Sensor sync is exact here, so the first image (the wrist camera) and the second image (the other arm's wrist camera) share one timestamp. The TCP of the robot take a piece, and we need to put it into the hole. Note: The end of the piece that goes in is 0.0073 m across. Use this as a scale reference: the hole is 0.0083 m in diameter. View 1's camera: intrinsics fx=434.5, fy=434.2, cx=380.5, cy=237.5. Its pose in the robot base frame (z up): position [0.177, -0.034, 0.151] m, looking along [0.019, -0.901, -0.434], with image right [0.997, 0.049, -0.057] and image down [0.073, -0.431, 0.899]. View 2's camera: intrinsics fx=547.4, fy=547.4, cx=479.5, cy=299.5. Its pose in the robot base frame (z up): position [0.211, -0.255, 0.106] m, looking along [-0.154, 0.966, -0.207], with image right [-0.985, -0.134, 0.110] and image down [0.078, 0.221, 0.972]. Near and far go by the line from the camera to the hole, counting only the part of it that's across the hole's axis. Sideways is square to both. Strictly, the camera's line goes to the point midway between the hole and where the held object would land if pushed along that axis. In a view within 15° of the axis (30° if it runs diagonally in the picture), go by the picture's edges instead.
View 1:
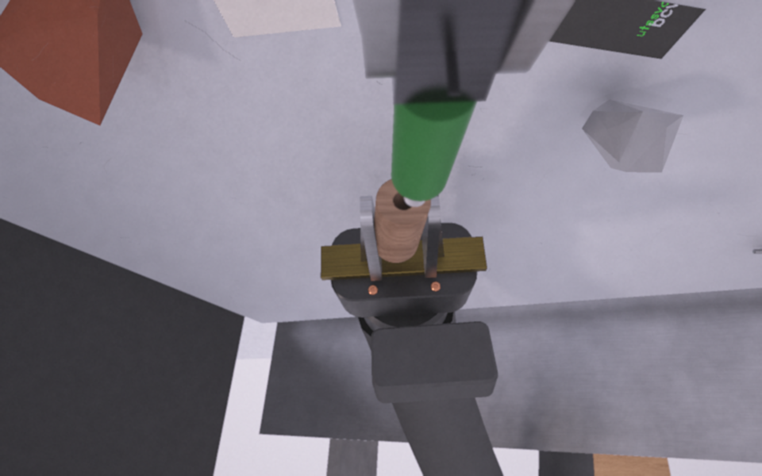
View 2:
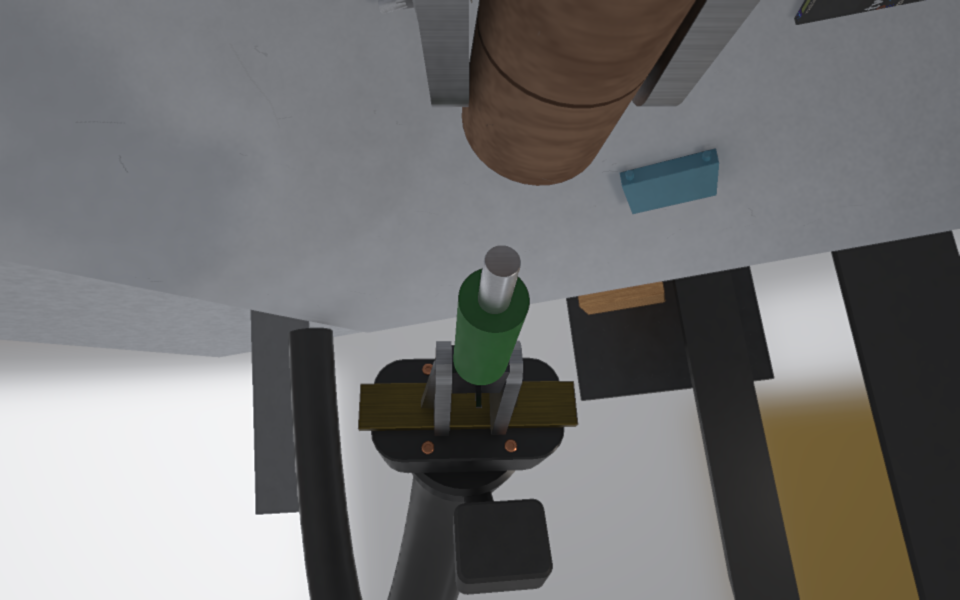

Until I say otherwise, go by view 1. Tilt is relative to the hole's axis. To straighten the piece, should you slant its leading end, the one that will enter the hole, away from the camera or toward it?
toward

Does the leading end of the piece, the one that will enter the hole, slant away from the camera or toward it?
away

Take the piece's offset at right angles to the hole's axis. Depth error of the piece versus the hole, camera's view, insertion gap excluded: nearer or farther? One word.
nearer

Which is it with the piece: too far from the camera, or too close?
Too close to the camera, 12.5 mm.

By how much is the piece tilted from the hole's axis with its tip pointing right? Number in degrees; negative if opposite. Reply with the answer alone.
1
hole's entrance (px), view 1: (403, 200)
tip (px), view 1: (414, 196)
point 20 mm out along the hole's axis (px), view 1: (408, 173)
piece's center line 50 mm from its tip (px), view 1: (431, 116)
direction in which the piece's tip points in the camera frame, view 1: [0.01, 0.25, 0.97]
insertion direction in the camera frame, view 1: [-0.04, 0.39, 0.92]
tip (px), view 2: (502, 260)
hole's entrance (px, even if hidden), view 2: (532, 121)
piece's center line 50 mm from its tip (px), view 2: (483, 345)
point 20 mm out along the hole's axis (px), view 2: (509, 183)
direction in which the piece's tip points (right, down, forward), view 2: [0.07, -0.40, -0.91]
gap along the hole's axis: 27.1 mm
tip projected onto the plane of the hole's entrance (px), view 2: (533, 199)
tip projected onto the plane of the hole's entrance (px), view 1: (406, 230)

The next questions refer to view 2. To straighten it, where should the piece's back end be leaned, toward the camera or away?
It should be leaned away from the camera.
